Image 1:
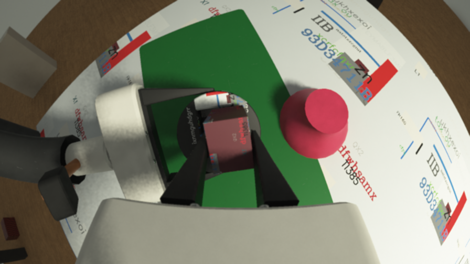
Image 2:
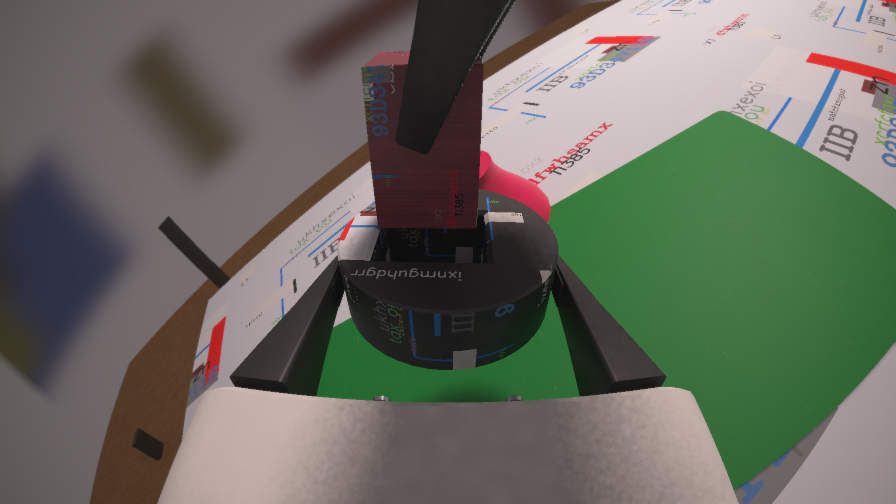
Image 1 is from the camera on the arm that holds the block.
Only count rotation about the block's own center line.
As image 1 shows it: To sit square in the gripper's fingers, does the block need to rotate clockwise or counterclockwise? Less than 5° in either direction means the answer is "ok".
clockwise
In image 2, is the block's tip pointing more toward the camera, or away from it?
away
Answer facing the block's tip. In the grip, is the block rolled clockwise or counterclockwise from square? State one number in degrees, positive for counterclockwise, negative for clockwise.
-10
